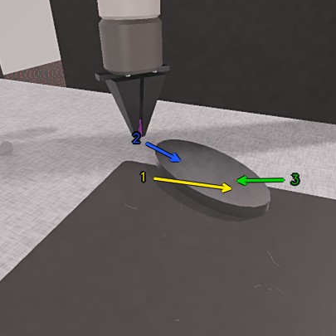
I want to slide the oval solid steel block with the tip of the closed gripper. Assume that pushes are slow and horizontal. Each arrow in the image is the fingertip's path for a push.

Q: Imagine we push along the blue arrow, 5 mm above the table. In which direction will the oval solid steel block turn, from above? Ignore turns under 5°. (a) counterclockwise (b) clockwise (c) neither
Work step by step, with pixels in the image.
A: The push goes from (146, 143) to (178, 160).
In the image, it goes mostly right.
The center of mass is at (204, 171).
The push's line passes through the center of mass.
Pushing right, through the center of mass, slides it with almost no turn.
Answer: c
